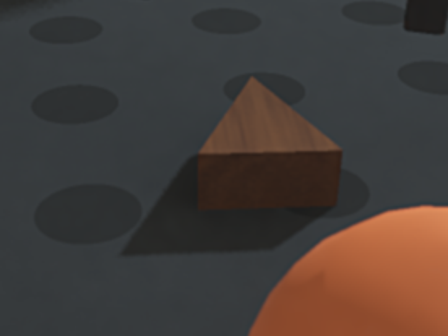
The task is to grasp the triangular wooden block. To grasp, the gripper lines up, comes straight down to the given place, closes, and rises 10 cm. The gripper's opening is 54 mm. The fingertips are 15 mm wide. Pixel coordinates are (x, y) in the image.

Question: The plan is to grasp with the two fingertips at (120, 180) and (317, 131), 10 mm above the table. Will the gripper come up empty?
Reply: No.
